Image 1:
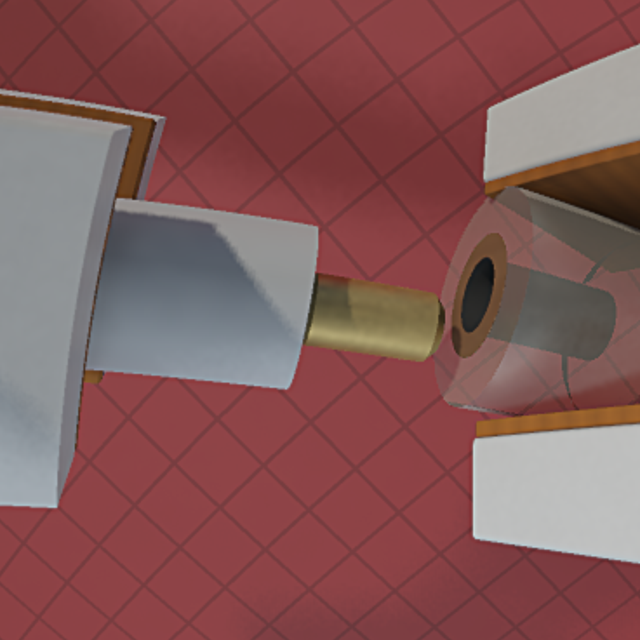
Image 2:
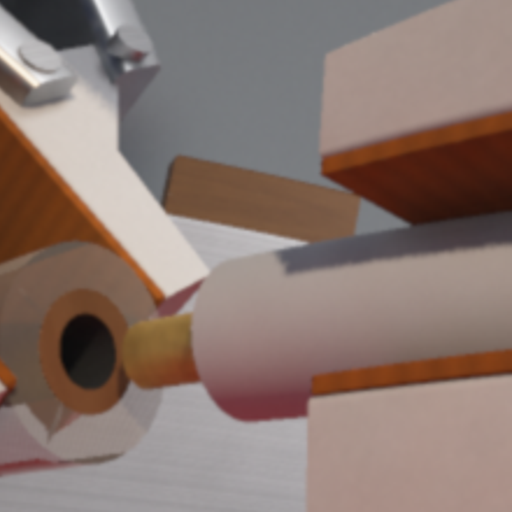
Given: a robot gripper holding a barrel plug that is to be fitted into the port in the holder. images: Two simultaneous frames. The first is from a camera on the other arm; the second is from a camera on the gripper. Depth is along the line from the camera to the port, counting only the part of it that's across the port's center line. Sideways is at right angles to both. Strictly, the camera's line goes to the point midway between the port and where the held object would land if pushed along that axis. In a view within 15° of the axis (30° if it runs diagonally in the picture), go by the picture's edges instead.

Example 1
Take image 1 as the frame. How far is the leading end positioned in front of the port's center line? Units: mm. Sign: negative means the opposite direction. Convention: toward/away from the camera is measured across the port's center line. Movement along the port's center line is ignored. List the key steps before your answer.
Image 1: leading end at [436, 329], port at [477, 294]
Image 2: leading end at [138, 356], port at [88, 351]
Let g be the gap along the axis, d the offset away from image 1's camera, and s the offset downward in image 1
s ≈ 3.3 mm
In image 1 it looks 2.4 mm out along the axis: 0.94 g + 0.35 d - 0.01 s = 2.4
In image 2 it looks 1.3 mm across the axis (down is positive): 0.99 d + 0.14 s = 1.3
Solving: g = 2.3 mm, d = 0.8 mm
Answer: -0.8
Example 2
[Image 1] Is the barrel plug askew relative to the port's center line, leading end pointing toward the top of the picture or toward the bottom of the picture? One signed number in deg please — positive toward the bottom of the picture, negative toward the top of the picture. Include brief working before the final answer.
Leading end at [436, 329]
20 mm back along its center line: [181, 291]
If it were straight, that would be at [182, 282]
The difference has a component of 10.1 px toward the bottom of the picture
At about 14.05 px/mm, that's 10.1 / 14.05 = 0.7 mm
Its tail end leans asin(0.7 / 20) = 2° that way, so its leading end points toward the top of the picture
Answer: -2
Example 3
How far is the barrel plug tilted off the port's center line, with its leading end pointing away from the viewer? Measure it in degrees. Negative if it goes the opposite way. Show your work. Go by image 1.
If it were straight, the barrel plug would be seen about 72° from end-on
It's seen about 73° from end-on
Its tail end leans 73 - 72 = 1° away from the viewer, so its leading end points toward the viewer
Answer: -1
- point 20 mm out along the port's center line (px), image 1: [223, 241]
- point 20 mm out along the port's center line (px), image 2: [285, 309]
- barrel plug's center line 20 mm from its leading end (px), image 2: [348, 325]
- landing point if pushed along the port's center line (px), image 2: [119, 360]
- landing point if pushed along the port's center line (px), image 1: [463, 334]
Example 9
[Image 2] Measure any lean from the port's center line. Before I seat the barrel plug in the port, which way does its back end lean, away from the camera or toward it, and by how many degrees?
Away from the camera, by 2 degrees.
